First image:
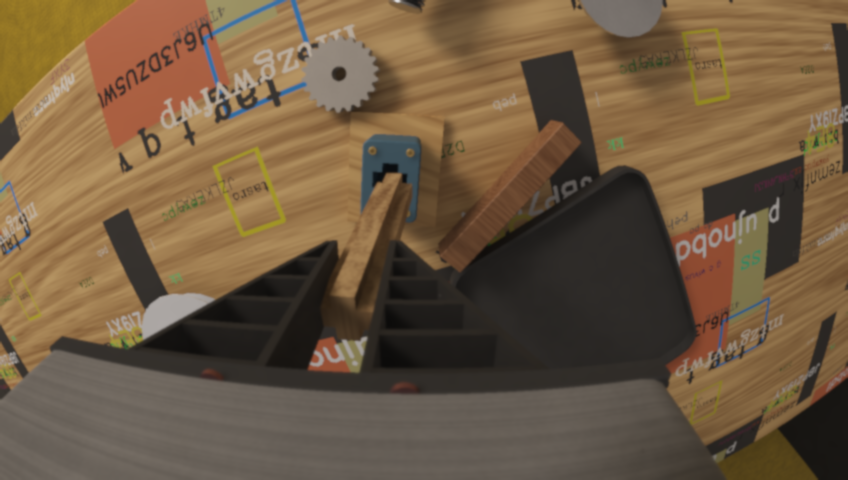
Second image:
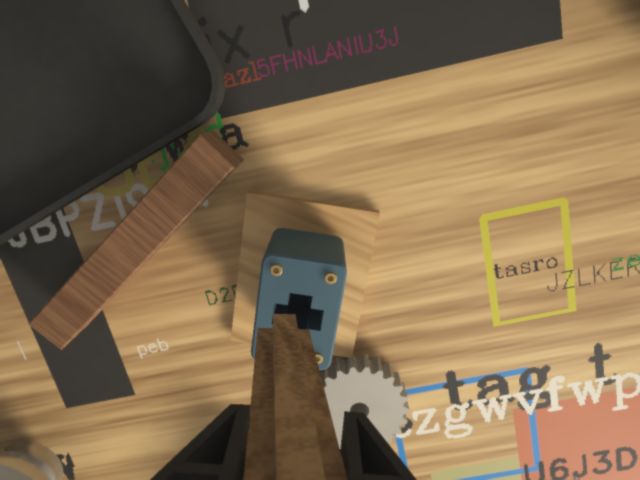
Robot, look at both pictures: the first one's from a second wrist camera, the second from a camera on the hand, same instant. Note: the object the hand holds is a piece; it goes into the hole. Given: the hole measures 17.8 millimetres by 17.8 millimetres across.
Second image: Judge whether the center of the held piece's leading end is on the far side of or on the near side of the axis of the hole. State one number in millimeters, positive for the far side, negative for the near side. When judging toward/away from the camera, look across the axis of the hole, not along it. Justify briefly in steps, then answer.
The second image: leading end at [282, 339], hole at [297, 317]
The first image: leading end at [394, 189], hole at [389, 180]
Let g be the gap along the axis, d the offset away from the second image's camera, and s the offset to the right in the second image
s ≈ -3.8 mm
In the second image it looks 7.5 mm out along the axis: 0.44 g + 0.9 d + 0.02 s = 7.5
In the first image it looks 3.4 mm out along the axis: 0.22 g - 0.94 d + 0.26 s = 3.4
Solving: g = 18.1 mm, d = -0.4 mm
Answer: -0.4
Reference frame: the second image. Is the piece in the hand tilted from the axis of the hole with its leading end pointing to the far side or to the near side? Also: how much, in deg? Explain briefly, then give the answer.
If it were straight, the piece would be seen about 29° from end-on
It's seen about 19° from end-on
Its rear end leans 29 - 19 = 10° to the near side, so its leading end points to the far side
Answer: far side, 10°
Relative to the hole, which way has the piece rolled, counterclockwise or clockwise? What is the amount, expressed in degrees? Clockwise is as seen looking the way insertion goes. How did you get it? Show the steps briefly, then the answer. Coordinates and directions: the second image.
Across its leading end, its midline runs from [256, 338] to [308, 340]
Matched to the hole, that would run from [257, 336] to [308, 341]
So it's rolled about 4° counterclockwise
Answer: counterclockwise, 4°
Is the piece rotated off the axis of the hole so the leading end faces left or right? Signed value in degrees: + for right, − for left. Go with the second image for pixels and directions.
-5
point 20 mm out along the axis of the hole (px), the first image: [386, 189]
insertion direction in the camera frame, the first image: [-0.01, -0.35, 0.94]
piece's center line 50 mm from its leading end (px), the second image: [288, 415]
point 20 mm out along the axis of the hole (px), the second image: [293, 345]
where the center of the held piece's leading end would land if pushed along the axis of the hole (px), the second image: [287, 314]
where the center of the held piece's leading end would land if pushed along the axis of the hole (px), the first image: [396, 181]
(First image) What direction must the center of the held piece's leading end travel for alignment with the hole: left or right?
left
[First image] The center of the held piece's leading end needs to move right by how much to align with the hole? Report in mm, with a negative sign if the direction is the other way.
-3.8
